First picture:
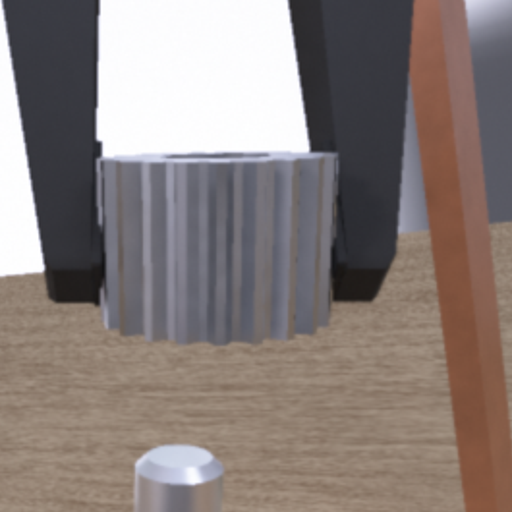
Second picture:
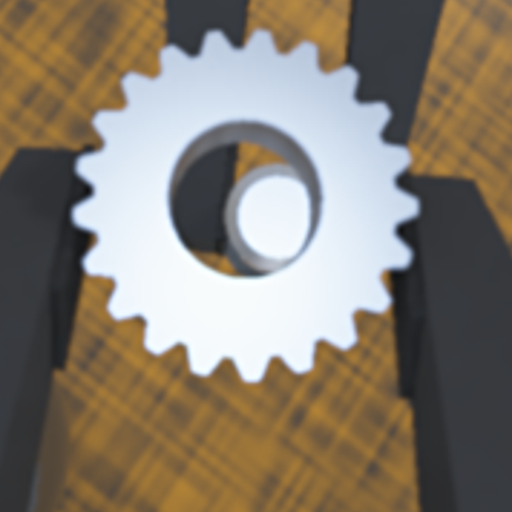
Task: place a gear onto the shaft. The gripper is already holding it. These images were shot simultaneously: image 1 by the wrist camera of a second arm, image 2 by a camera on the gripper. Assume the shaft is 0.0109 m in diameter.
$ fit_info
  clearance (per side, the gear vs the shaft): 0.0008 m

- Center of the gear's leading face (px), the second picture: [240, 211]

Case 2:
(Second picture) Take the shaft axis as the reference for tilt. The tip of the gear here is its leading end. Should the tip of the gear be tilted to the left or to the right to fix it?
The tip should be tilted to the right.

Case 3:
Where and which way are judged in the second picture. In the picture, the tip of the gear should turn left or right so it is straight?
right

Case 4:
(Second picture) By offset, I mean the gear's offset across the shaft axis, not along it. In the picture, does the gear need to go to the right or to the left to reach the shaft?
It needs to go to the right.

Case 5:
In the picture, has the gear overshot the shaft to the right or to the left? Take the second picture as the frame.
It has overshot to the left.
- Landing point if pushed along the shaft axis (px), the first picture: [209, 454]
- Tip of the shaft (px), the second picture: [278, 216]
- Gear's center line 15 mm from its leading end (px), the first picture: [215, 187]
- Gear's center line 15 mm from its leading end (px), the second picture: [243, 201]

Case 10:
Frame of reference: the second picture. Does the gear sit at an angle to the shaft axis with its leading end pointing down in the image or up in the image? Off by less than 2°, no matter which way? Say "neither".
neither

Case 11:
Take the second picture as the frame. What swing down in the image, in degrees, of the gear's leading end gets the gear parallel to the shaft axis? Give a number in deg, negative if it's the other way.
0
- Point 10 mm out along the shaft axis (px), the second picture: [280, 212]
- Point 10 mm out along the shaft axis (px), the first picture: [181, 377]
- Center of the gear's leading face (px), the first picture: [214, 318]
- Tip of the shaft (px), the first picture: [179, 456]
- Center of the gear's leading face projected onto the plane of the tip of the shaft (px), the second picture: [241, 219]
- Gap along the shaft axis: 17 mm
